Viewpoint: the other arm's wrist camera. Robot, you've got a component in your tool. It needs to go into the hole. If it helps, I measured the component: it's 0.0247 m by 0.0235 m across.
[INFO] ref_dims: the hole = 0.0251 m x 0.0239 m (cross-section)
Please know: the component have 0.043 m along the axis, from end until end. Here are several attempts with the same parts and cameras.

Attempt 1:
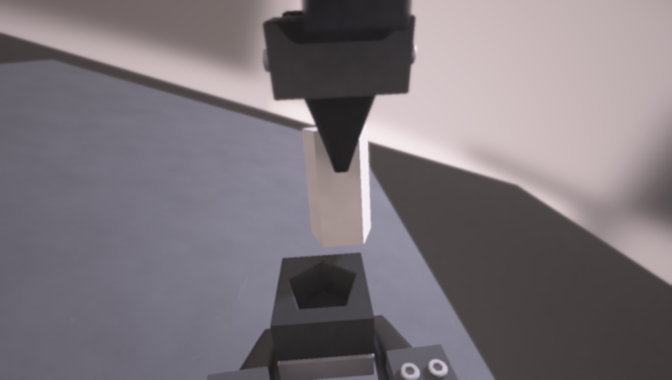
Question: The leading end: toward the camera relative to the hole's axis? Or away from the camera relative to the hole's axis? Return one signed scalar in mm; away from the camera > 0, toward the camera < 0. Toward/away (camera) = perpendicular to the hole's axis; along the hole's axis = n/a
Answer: +17.9
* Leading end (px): (341, 233)

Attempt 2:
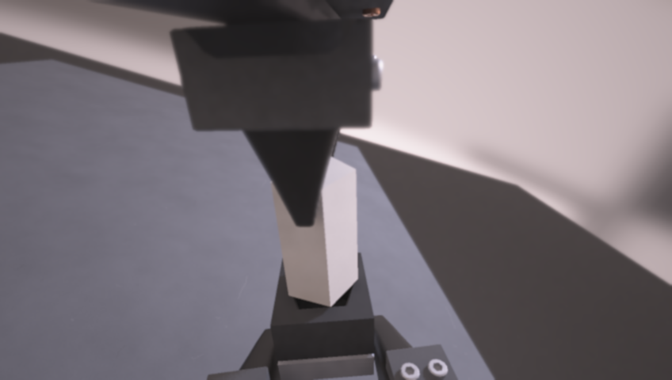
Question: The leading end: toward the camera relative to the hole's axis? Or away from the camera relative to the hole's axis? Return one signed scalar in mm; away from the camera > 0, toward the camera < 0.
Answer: -0.2
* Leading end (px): (321, 279)

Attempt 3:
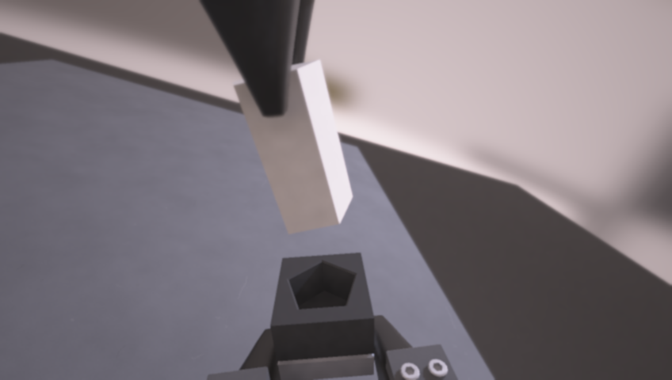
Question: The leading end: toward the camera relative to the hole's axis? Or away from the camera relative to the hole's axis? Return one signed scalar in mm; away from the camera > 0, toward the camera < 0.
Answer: -0.1
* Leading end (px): (315, 210)

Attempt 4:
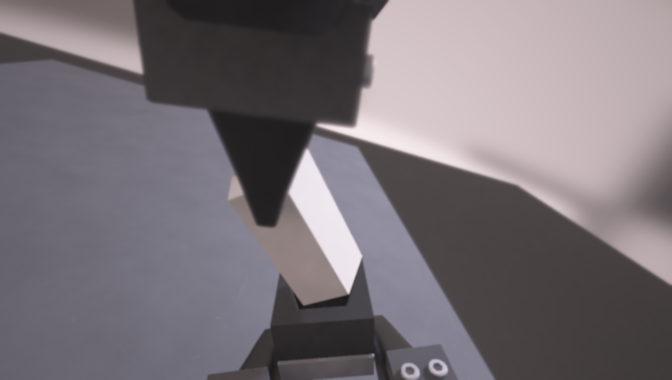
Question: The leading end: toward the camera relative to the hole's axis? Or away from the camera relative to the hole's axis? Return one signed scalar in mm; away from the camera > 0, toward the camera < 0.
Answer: -4.8
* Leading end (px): (328, 273)

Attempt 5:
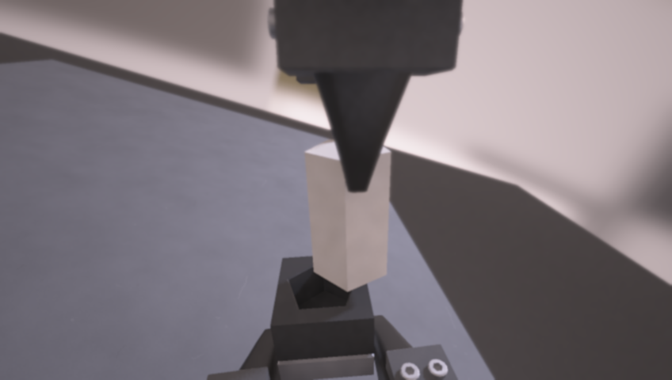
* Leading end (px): (350, 265)

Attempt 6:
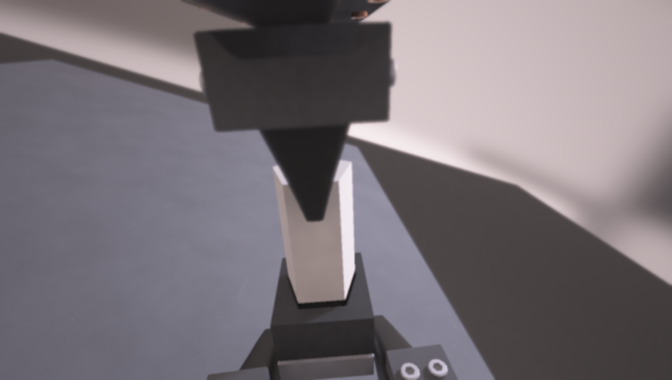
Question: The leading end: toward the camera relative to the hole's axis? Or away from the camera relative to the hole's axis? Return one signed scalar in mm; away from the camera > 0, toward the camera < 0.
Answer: 0.0
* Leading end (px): (321, 279)

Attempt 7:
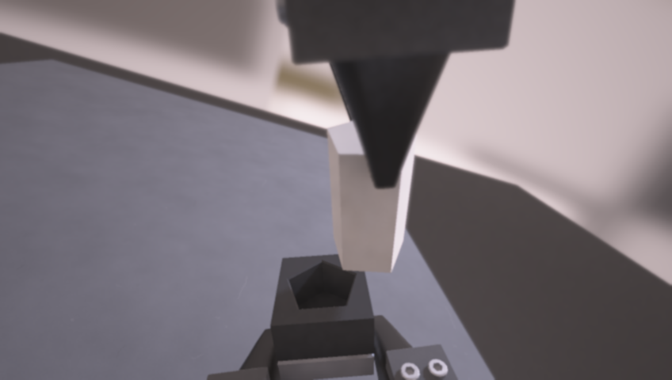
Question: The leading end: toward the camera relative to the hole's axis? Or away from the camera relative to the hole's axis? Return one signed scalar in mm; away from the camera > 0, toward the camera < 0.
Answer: +1.4
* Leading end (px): (367, 247)
